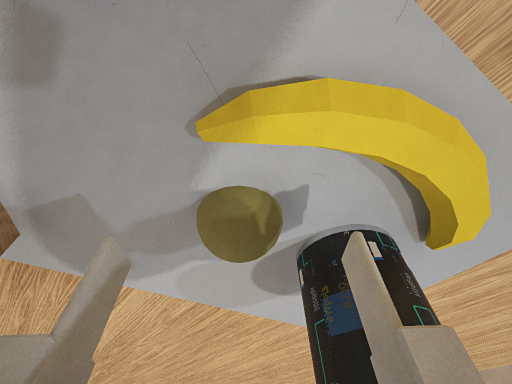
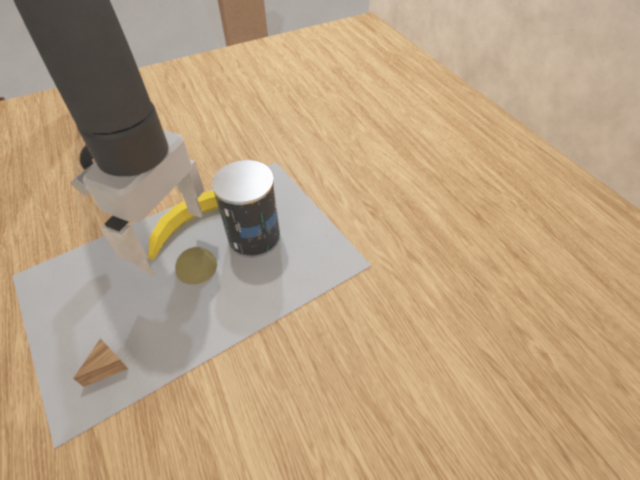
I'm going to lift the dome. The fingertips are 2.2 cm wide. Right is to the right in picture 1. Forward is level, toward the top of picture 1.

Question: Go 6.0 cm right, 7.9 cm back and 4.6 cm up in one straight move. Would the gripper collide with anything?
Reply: Yes
